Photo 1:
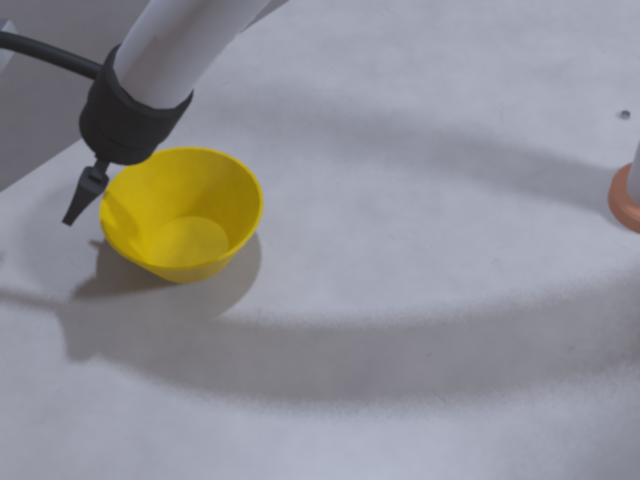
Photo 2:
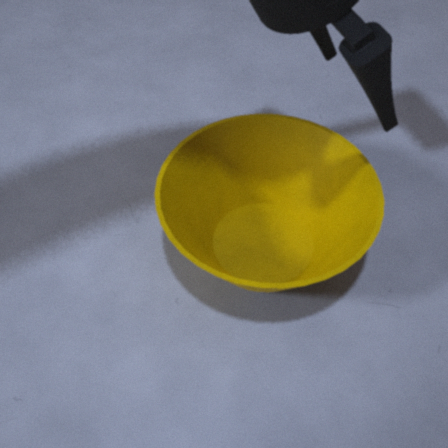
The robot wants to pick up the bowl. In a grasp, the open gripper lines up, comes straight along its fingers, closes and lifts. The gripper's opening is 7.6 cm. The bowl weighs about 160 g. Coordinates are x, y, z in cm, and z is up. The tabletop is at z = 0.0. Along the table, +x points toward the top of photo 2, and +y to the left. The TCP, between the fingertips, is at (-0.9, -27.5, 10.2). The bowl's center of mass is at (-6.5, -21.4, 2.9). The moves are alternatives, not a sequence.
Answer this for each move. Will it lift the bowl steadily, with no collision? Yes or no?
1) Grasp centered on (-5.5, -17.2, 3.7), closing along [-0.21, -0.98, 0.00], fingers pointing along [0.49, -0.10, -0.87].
No
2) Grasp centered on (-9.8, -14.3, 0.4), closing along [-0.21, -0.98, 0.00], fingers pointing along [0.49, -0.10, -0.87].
No
